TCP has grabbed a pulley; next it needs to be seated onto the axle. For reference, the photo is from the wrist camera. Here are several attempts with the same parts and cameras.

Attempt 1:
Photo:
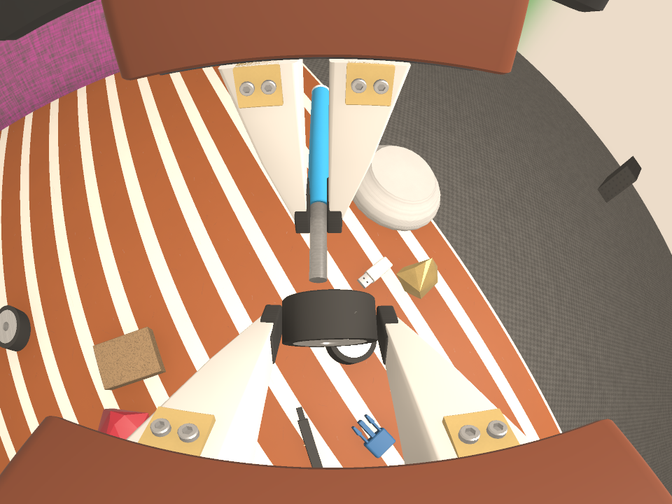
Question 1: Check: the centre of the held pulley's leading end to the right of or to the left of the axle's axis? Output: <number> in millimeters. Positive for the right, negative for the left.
5
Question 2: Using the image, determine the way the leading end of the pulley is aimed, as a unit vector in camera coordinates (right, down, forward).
[-0.04, -0.93, 0.36]

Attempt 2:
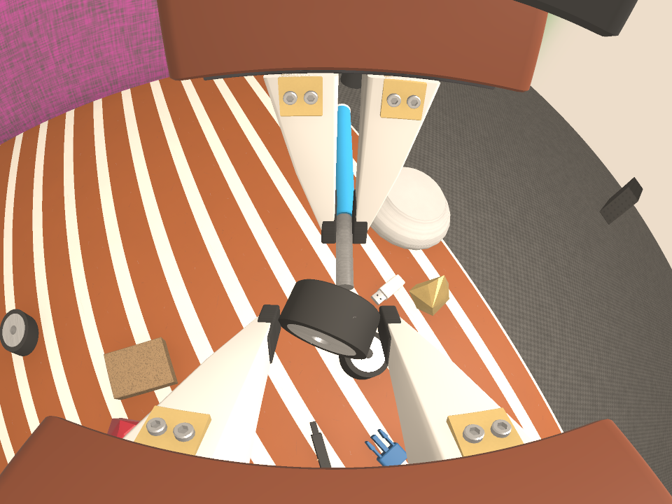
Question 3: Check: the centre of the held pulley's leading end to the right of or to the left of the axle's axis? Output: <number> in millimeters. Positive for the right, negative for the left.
-4
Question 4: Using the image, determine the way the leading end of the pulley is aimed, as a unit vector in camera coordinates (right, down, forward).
[0.37, -0.82, 0.44]

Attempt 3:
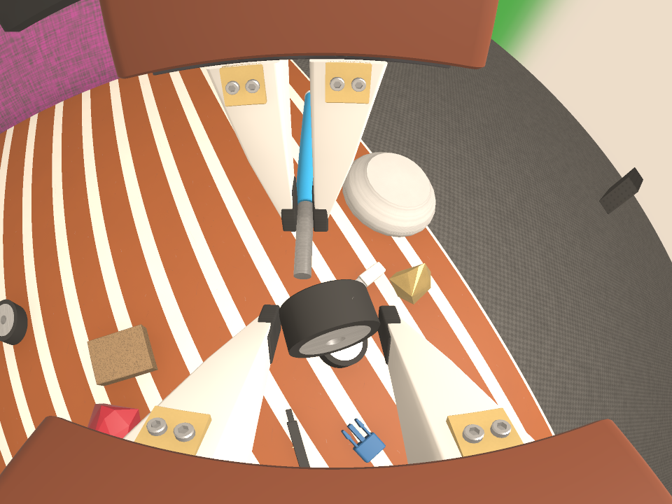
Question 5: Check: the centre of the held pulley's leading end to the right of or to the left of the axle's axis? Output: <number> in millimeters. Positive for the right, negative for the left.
11
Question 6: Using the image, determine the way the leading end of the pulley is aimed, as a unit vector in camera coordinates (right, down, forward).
[-0.30, -0.82, 0.49]

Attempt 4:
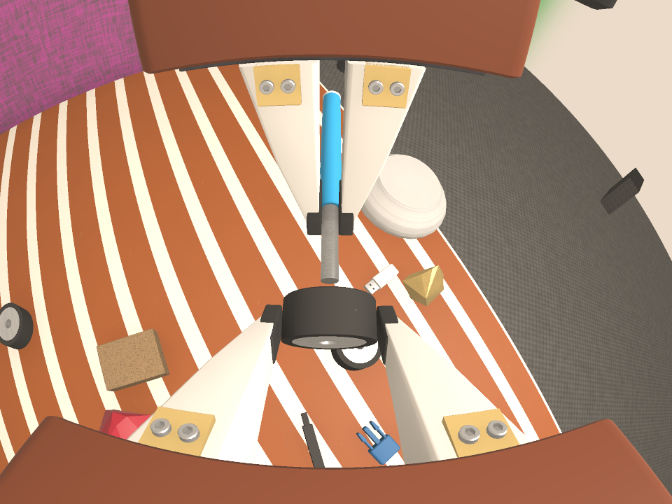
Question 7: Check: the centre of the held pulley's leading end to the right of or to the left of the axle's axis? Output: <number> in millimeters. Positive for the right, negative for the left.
0
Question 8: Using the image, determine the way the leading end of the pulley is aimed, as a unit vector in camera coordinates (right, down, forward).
[0.00, -0.90, 0.43]

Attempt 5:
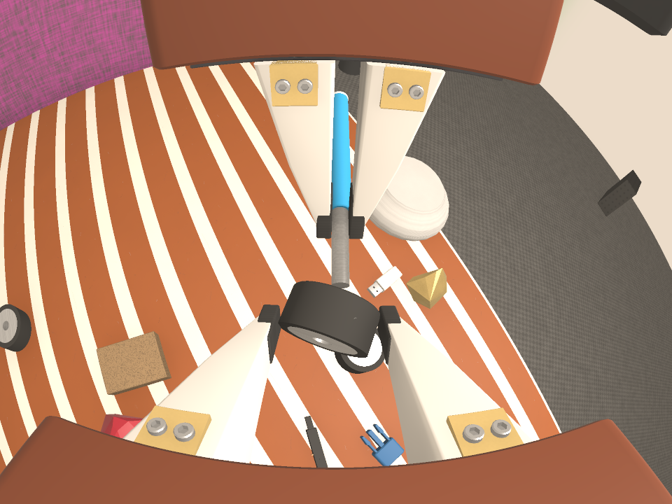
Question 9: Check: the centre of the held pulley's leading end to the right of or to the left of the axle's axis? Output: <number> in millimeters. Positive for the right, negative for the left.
-2
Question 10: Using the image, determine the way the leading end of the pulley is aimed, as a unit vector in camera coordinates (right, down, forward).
[0.33, -0.85, 0.42]

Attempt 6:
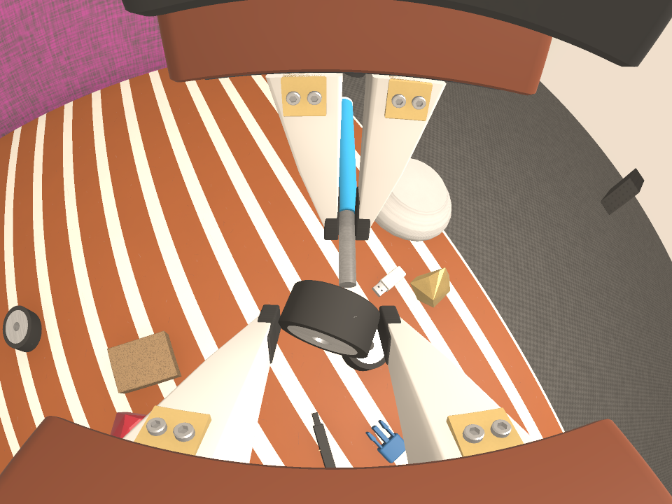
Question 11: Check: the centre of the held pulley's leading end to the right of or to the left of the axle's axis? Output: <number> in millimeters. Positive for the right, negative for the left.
-6
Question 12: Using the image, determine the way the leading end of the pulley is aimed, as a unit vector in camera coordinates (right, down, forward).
[0.34, -0.83, 0.44]
